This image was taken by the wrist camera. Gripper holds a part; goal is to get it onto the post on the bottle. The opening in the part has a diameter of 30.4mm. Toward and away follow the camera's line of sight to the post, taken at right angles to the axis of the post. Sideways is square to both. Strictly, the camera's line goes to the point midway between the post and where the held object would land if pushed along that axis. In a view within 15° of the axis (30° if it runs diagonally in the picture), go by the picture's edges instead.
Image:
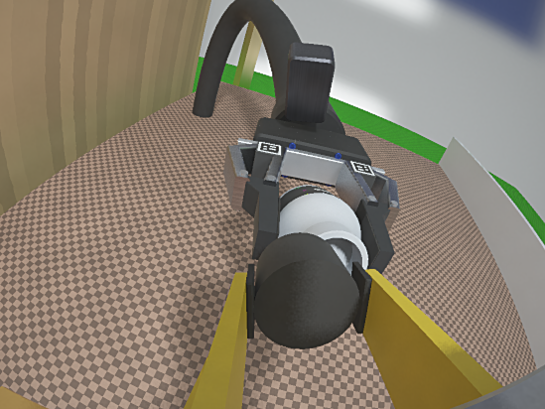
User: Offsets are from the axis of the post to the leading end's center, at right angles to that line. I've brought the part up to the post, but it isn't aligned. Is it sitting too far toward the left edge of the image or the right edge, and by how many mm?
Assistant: The left edge, 14 mm
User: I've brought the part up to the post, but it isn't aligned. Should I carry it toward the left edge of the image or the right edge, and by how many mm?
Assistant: The right edge, 14 mm
